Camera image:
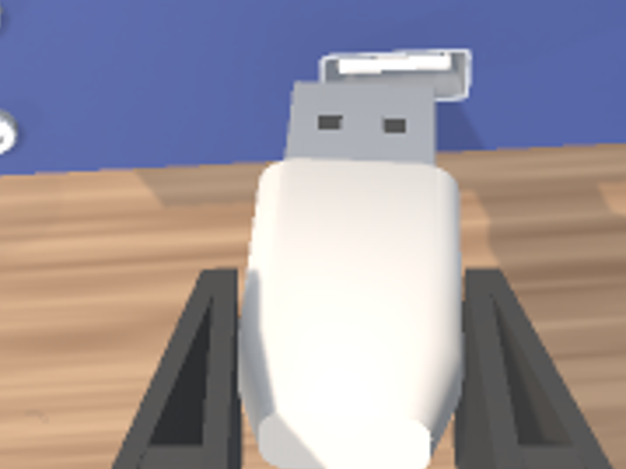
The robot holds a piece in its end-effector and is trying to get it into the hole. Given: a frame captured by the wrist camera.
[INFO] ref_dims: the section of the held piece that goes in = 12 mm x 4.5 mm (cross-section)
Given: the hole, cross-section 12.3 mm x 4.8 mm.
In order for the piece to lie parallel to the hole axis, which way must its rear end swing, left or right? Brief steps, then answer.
Tip at (364, 103)
30 mm back along its center line: (348, 367)
If it were straight, that would be at (410, 366)
The difference has a component of 60.4 px left
At about 14.35 px/mm, that's 60.4 / 14.35 = 4.2 mm
Its rear end leans asin(4.2 / 30) = 8° that way, so its tip points right
So: right
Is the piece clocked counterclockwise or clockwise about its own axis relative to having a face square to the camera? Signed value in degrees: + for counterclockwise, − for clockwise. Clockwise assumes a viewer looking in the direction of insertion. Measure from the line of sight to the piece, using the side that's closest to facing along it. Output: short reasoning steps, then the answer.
Across its tip, its midline runs from (294, 100) to (434, 106)
Square to the camera, that would run from (294, 98) to (434, 107)
So it's rolled about 2° counterclockwise
So: 2
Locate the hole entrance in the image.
(395, 77)
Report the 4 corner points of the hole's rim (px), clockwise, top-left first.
(324, 58), (466, 51), (464, 96), (324, 103)
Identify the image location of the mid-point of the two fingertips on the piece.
(349, 355)
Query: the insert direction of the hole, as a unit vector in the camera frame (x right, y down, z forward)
[-0.06, -0.56, 0.83]
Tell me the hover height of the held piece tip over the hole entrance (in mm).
2.8
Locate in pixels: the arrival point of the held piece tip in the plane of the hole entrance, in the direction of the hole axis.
(360, 83)
